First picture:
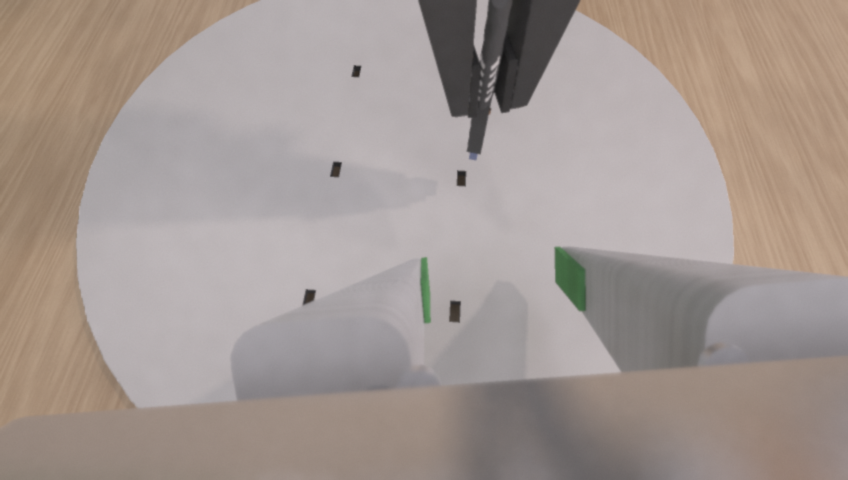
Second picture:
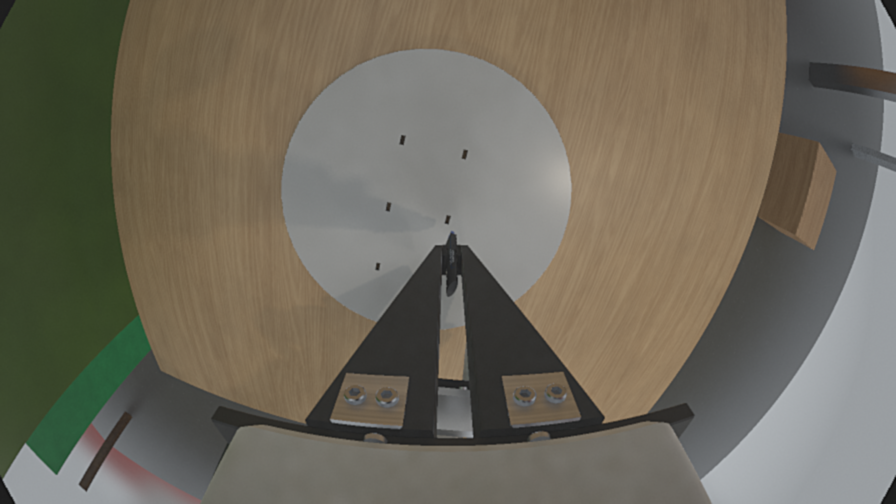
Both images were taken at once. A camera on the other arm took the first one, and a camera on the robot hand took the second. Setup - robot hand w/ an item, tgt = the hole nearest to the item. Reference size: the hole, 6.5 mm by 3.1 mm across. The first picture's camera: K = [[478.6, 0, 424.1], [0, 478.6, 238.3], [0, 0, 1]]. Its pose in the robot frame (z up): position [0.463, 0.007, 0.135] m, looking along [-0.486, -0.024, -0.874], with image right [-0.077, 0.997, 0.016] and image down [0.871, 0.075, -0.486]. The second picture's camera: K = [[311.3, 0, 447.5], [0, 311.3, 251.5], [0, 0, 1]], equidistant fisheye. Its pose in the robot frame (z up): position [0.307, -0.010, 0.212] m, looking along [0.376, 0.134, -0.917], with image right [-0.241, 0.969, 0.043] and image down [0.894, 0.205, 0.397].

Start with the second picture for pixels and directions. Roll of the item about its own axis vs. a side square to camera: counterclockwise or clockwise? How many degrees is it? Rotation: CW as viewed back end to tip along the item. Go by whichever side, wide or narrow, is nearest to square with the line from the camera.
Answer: Hard to tell from this view: probably between 46° clockwise and 16° clockwise. I'd look again from closer, or from another side.

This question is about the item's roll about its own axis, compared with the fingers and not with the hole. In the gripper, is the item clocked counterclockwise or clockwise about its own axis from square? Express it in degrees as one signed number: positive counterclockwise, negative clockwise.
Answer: -22

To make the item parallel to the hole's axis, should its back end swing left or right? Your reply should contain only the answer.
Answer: right

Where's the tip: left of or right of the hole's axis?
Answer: right

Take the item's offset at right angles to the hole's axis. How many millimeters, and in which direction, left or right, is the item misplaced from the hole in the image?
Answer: 0.8 mm, right

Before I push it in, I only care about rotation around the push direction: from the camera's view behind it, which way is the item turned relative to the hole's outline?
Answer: Clockwise

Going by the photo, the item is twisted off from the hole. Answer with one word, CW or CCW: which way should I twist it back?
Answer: CCW

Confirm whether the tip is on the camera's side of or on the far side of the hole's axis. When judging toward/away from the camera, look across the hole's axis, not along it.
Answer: far side

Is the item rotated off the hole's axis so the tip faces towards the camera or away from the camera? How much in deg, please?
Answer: towards, 7°

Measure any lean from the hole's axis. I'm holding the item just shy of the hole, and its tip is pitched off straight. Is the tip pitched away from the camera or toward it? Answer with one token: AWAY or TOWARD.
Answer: TOWARD
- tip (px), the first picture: [474, 152]
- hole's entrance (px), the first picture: [461, 178]
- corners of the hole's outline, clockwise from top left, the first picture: [457, 170], [466, 170], [465, 186], [456, 186]
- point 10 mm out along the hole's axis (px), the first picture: [464, 159]
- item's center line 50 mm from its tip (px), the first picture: [497, 16]
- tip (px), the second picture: [451, 234]
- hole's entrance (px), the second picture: [447, 219]
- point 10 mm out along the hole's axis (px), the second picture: [448, 224]
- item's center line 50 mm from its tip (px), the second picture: [451, 280]
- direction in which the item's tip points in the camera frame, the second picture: [0.00, -0.51, 0.86]
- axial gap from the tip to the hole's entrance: 18.4 mm
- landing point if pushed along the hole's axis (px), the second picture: [449, 225]
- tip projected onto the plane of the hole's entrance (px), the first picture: [468, 188]
